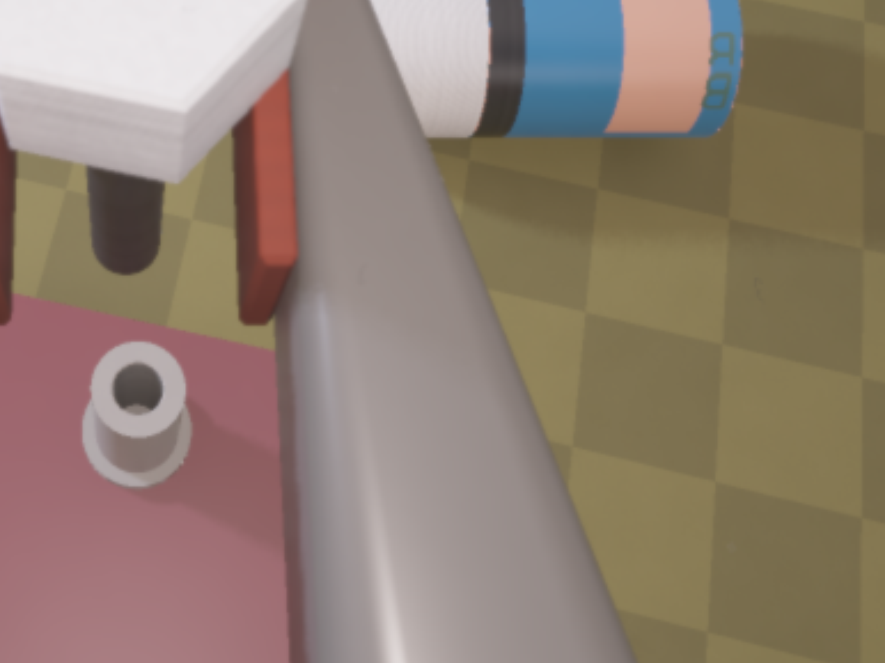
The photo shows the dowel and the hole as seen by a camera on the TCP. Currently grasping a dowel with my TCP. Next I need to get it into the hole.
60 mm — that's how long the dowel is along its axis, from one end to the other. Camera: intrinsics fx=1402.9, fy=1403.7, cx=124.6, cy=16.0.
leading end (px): (125, 242)
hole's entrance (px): (138, 388)
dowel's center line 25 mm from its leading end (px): (126, 154)
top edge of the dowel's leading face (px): (125, 209)
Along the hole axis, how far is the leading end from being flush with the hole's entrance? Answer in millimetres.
Hard to tell when looking along the axis: roughly 55 to 76 mm. A look from the side would help.
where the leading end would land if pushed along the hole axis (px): (125, 401)
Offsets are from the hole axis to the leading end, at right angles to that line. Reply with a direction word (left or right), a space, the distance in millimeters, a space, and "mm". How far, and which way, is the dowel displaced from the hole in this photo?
left 1.8 mm
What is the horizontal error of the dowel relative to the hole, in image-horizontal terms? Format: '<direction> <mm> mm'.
left 1.8 mm
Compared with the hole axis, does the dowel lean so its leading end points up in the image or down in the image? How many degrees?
2 degrees up
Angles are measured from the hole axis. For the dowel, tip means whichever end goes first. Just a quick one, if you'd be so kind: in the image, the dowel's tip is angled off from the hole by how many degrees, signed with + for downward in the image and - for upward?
-2°
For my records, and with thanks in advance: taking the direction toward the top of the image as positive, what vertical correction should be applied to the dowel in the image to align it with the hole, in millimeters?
+1.8 mm
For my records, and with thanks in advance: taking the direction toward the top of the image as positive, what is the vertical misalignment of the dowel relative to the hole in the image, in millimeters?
-1.8 mm
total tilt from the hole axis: 2 degrees
